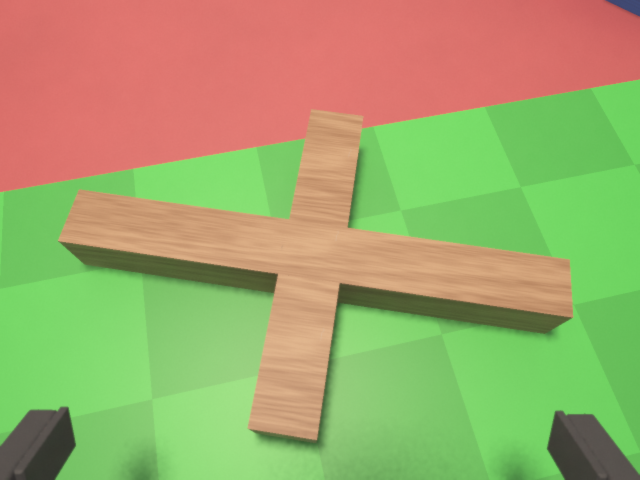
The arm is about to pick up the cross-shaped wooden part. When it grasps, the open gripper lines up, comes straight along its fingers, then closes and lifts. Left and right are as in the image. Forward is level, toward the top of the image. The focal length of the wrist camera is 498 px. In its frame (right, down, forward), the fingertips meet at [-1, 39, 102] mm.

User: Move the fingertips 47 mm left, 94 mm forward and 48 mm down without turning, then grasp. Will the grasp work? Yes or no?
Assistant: No

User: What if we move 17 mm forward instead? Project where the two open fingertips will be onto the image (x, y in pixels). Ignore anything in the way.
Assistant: [89, 341] and [534, 345]

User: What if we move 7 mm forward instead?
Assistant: [80, 390] and [543, 394]
